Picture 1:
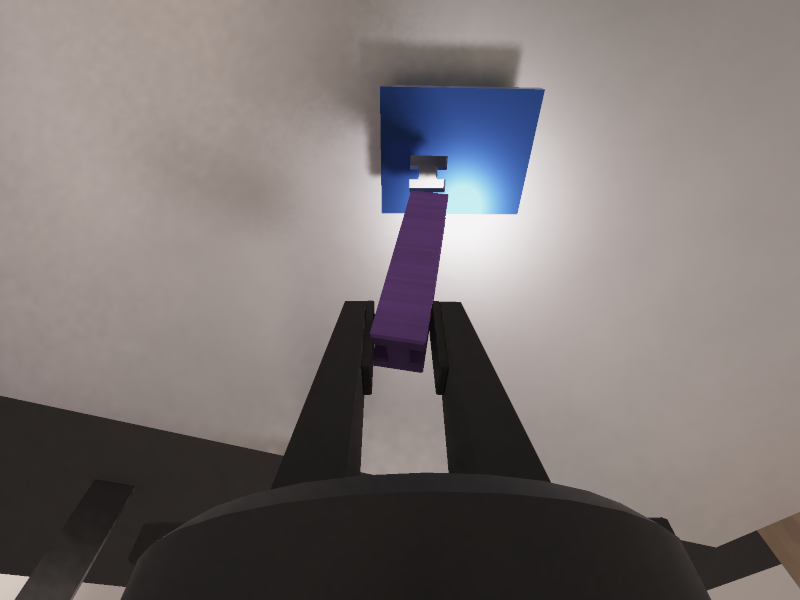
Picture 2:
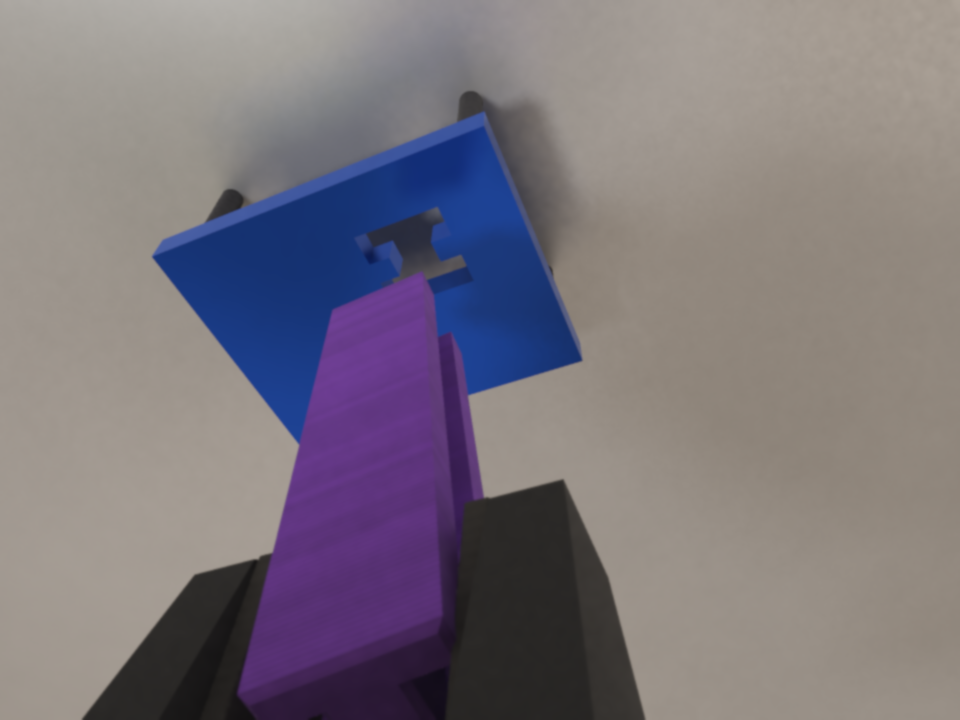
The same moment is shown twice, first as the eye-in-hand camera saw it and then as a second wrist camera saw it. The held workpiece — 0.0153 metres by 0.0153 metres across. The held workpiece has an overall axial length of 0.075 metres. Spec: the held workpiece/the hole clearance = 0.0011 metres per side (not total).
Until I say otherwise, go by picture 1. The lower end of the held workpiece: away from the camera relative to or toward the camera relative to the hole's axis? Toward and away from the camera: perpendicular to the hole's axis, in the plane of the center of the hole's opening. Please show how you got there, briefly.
Picture 1: tip at [428, 207], hole at [428, 174]
Picture 2: tip at [398, 330], hole at [415, 259]
Let g be the gap along the axis, d the offset away from picture 1's camera, and s the offset to the right in picture 1
s ≈ -3.1 mm
In picture 1 it looks 12.8 mm out along the axis: 0.31 g + 0.95 d + 0.03 s = 12.8
In picture 2 it looks 11.5 mm out along the axis: 0.53 g - 0.56 d + 0.64 s = 11.5
Solving: g = 29.6 mm, d = 3.9 mm
So: away
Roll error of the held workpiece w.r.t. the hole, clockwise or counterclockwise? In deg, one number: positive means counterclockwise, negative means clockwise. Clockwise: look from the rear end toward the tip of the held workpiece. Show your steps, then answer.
Across its tip, its midline runs from [412, 206] to [445, 209]
Matched to the hole, that would run from [412, 206] to [445, 209]
So it's rolled about 0°
So: 0
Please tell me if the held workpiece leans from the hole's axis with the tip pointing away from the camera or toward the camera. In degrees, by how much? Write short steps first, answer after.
Tip at [428, 207]
50 mm back along its center line: [410, 292]
If it were straight, that would be at [441, 270]
The difference has a component of 17.0 px away from the camera
At about 2.63 px/mm, that's 17.0 / 2.63 = 6.5 mm
Its rear end leans asin(6.5 / 50) = 7° that way, so its tip points toward the camera
So: toward, 7 deg
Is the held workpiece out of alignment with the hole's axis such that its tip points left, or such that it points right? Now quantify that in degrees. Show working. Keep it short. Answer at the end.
Tip at [428, 207]
50 mm back along its center line: [410, 292]
If it were straight, that would be at [441, 270]
The difference has a component of 36.4 px left
At about 3.16 px/mm, that's 36.4 / 3.16 = 11.5 mm
Its rear end leans asin(11.5 / 50) = 13° that way, so its tip points right
So: right, 13 deg
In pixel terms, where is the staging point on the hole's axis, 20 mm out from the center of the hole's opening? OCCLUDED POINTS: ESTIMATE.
[431, 189]
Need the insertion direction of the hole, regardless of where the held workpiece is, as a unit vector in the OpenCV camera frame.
[-0.02, -0.59, 0.81]
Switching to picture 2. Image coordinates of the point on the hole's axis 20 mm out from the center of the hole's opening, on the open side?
[406, 320]
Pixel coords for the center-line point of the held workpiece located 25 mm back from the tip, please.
[396, 403]
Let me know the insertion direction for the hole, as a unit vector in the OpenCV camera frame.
[0.01, -0.63, 0.78]
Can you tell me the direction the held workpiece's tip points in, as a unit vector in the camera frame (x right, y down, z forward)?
[-0.09, -0.41, 0.91]
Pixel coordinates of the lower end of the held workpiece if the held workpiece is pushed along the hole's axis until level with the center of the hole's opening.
[413, 237]
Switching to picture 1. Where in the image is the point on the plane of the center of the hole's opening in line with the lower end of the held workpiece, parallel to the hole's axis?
[423, 184]
